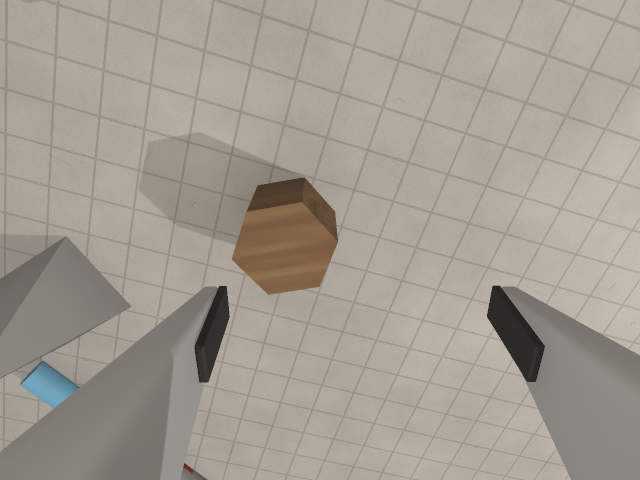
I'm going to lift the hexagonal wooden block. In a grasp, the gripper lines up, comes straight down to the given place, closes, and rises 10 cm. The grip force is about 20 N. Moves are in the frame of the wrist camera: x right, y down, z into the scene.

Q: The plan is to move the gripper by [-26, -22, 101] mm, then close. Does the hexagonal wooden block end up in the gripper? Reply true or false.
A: true

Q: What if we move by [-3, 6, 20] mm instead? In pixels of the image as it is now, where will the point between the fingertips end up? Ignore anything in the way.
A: [341, 311]

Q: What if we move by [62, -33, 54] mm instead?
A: [511, 191]

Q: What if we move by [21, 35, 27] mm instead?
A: [420, 401]

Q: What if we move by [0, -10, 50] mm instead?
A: [346, 253]
